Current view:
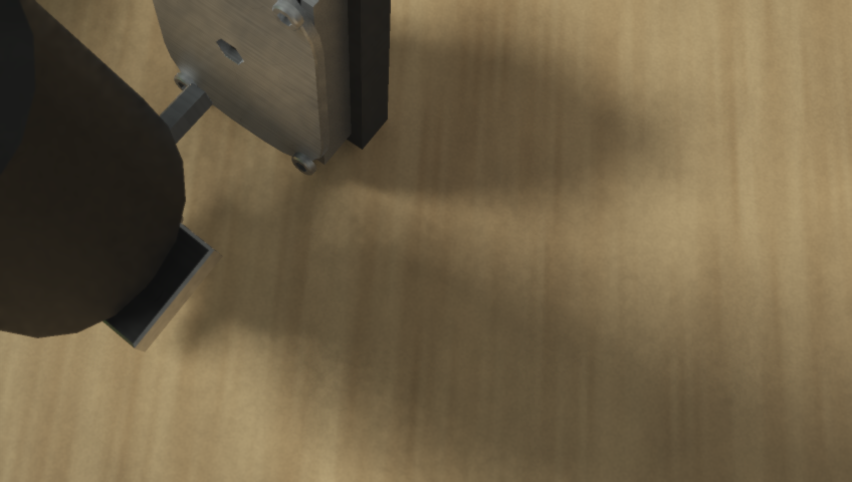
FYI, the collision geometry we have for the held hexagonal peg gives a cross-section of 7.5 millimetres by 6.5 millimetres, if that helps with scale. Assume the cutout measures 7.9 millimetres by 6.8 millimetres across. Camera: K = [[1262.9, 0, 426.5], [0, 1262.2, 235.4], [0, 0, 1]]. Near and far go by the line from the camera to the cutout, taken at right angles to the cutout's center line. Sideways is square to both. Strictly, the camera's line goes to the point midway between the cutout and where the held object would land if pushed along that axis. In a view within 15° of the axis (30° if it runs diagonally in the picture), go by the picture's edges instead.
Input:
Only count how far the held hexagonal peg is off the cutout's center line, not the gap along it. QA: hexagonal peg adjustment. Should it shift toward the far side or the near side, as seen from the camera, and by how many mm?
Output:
Near side, 6 mm
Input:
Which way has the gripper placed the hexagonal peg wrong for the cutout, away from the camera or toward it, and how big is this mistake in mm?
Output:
Away from the camera, 6 mm.
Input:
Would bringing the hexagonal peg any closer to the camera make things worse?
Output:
No
